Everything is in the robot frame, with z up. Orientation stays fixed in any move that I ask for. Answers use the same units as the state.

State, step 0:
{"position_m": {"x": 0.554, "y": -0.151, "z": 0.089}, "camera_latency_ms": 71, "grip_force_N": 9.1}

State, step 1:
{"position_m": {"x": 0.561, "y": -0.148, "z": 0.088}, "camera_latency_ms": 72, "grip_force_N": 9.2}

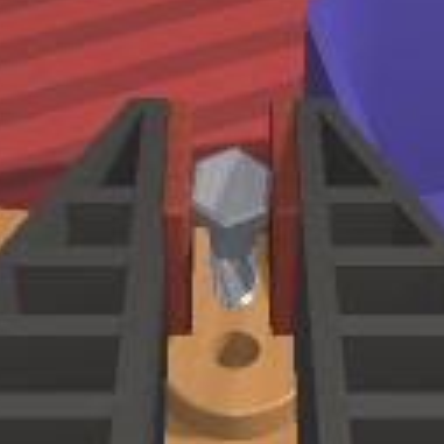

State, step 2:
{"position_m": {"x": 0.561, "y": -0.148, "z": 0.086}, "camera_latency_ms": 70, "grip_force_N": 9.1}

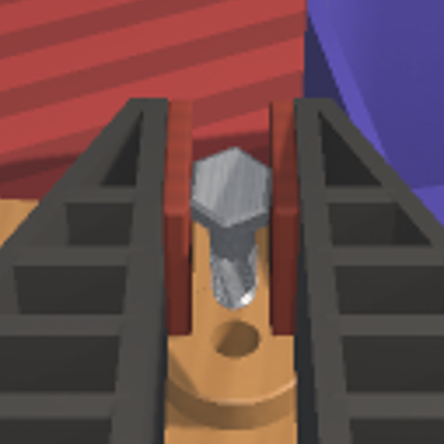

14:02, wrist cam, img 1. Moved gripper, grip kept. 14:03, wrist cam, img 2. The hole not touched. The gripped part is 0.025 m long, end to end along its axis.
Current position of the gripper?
{"x": 0.561, "y": -0.148, "z": 0.086}

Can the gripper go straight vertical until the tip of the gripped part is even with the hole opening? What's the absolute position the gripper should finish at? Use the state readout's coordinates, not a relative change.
{"x": 0.561, "y": -0.148, "z": 0.080}

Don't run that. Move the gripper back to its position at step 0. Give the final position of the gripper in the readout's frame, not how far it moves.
{"x": 0.554, "y": -0.151, "z": 0.089}
